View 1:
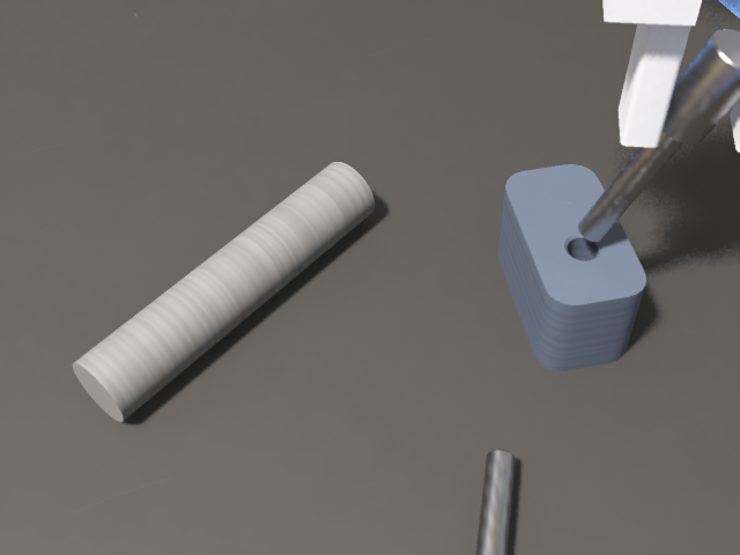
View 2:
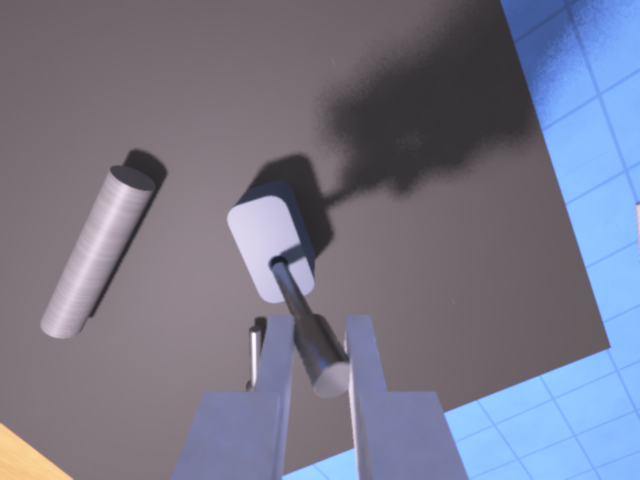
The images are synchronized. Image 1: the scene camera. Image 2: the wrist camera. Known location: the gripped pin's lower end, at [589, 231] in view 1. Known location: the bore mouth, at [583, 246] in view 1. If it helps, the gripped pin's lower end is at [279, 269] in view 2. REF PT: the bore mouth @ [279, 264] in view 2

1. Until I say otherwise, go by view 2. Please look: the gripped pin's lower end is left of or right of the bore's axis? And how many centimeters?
Right, 0.08 cm
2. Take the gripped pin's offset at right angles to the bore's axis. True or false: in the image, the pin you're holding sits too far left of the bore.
False
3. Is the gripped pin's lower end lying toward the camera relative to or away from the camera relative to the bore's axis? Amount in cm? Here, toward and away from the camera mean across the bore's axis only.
Toward, 0.09 cm
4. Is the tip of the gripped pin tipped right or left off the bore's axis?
Left
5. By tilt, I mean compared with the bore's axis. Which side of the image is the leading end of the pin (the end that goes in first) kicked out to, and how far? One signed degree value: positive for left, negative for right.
20°
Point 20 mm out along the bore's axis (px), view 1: [593, 200]
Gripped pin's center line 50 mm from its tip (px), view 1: [682, 119]
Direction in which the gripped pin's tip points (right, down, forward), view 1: [-0.30, 0.55, 0.78]
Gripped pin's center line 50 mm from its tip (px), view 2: [311, 332]
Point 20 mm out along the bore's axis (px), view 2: [274, 284]
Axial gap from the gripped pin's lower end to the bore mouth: 0.62 cm
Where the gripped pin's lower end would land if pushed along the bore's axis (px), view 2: [280, 263]
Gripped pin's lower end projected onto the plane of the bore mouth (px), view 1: [586, 245]
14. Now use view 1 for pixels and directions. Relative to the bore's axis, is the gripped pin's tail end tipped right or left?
Right
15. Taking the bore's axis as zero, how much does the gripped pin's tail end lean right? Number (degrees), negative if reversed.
20
